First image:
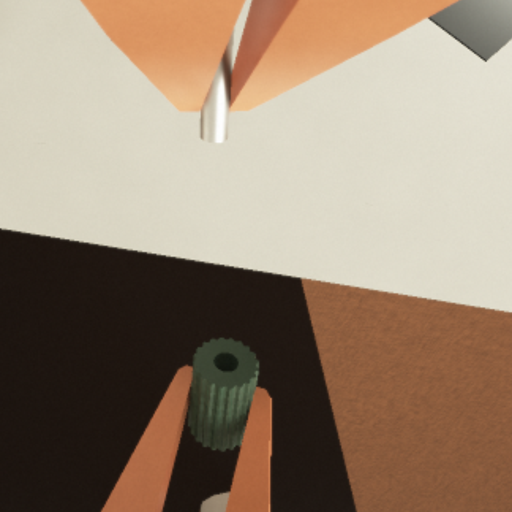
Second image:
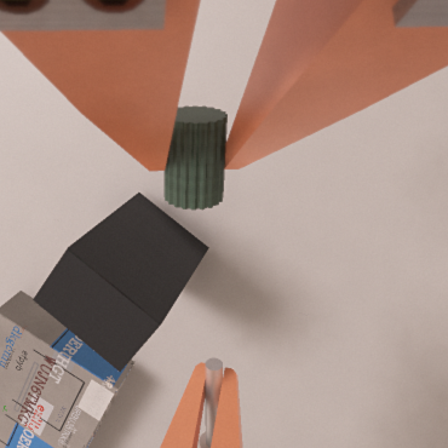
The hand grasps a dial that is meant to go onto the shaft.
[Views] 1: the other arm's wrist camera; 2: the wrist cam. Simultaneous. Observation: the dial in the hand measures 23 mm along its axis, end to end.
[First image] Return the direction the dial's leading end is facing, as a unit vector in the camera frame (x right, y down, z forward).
[0.03, -0.86, -0.51]

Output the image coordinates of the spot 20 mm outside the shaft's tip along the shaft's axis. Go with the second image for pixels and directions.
[214, 315]

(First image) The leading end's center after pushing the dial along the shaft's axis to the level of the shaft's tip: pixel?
[241, 143]

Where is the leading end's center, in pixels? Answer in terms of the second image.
[193, 197]

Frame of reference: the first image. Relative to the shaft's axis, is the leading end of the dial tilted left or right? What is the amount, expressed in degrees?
right, 2.0°

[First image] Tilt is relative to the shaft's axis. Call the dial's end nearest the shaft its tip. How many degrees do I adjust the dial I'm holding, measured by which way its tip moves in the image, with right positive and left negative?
-2.0°

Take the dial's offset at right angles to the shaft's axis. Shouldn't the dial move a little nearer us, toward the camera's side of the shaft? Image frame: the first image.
No

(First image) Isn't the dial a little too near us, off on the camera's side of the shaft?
Yes

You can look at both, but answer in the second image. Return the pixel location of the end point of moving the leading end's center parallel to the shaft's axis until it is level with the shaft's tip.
[196, 368]

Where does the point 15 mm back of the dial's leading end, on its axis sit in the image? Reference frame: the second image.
[194, 145]

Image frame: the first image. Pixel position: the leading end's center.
[226, 362]

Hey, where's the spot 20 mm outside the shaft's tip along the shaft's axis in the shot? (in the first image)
[210, 215]

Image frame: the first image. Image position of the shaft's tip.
[213, 136]

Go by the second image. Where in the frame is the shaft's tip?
[214, 364]

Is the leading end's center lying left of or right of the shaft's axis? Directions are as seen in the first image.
right

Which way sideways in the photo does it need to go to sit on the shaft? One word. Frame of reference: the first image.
left

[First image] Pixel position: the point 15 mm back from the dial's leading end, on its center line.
[221, 402]
